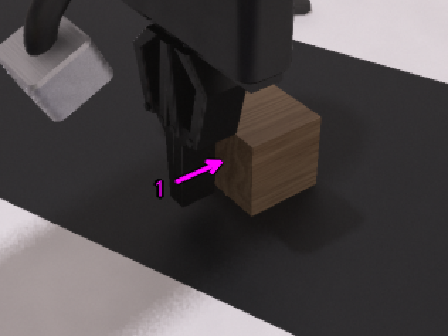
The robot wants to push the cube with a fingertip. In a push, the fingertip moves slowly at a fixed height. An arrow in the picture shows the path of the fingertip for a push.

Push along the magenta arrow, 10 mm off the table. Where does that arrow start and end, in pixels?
From (177, 181) to (220, 162)

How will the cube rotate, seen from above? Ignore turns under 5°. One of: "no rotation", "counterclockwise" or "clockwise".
clockwise
